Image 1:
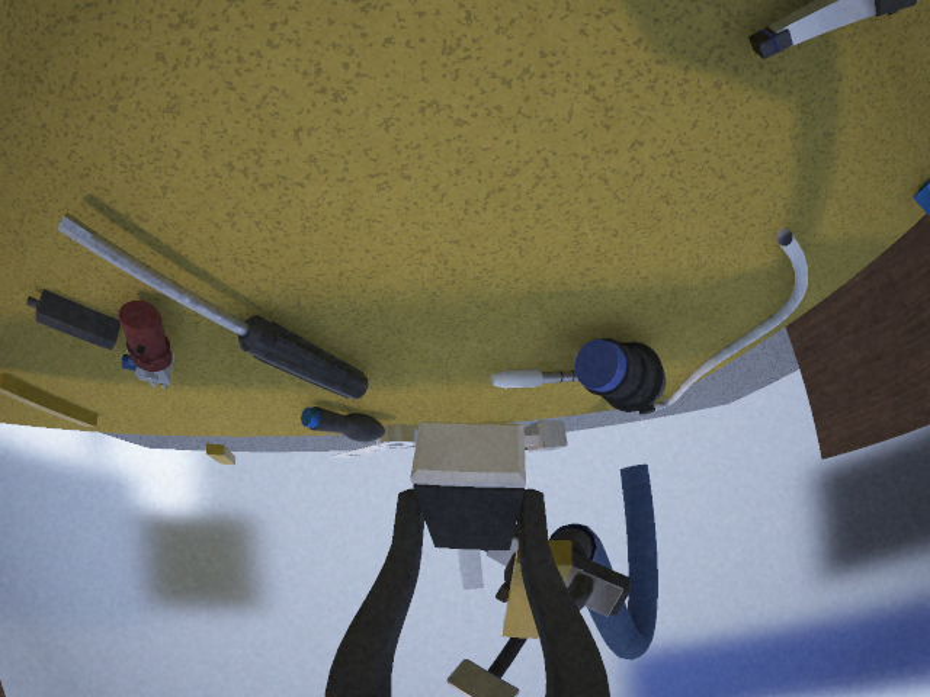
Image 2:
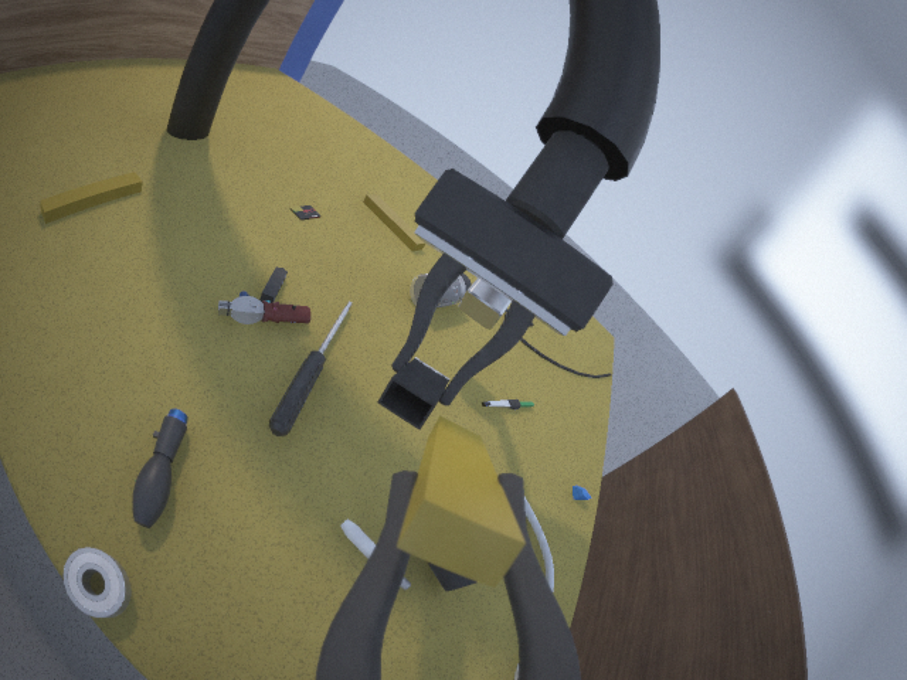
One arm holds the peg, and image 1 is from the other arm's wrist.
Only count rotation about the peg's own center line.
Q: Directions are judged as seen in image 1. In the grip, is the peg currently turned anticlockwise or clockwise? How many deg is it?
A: 26 deg anticlockwise

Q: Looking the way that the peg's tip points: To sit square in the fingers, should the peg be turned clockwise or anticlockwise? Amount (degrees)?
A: 26 deg anticlockwise

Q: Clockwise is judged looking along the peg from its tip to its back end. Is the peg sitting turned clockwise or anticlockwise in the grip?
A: Anticlockwise

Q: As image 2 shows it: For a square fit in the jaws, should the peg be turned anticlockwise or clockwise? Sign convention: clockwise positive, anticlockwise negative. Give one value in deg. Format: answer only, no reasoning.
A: -26
